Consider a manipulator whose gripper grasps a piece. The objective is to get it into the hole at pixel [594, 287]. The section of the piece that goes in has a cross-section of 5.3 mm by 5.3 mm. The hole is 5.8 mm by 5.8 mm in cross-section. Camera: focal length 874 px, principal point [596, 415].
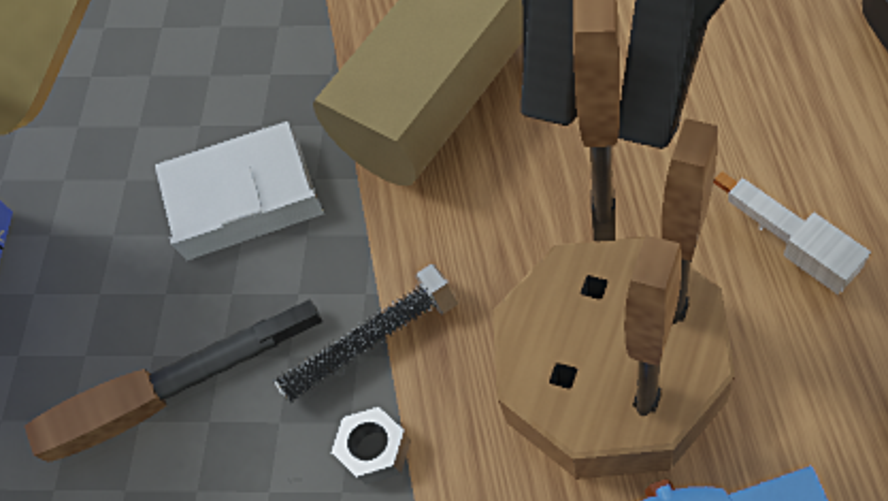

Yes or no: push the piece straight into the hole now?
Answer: No. Swing the piece's back end 6 degrees farther from the camera, pivoting on its tip. Twist it 18 degrees clockwise, as seen from its back end. Shift the piece 3.3 mm left and 8.4 mm closer to the camera. Then push it straight in.

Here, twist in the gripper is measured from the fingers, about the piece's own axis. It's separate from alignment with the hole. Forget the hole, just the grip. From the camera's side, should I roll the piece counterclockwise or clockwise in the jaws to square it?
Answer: clockwise

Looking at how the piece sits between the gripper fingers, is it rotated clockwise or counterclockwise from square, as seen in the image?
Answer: Counterclockwise

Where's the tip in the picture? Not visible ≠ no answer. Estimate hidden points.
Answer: [604, 231]

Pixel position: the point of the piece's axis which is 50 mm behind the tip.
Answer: [599, 112]

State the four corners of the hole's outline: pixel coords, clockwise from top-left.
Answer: [586, 274], [608, 280], [601, 300], [579, 294]

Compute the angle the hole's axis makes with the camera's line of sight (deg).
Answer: 28 degrees

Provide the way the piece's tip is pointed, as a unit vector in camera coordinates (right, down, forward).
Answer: [0.03, 0.23, 0.97]

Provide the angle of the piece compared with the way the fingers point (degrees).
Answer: 38 degrees

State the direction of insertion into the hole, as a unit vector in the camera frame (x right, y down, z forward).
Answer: [0.03, 0.34, 0.94]

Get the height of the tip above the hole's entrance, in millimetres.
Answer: 12.0 mm

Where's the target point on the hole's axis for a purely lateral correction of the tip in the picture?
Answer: [592, 263]

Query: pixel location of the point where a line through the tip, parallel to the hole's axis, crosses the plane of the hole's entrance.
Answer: [605, 256]
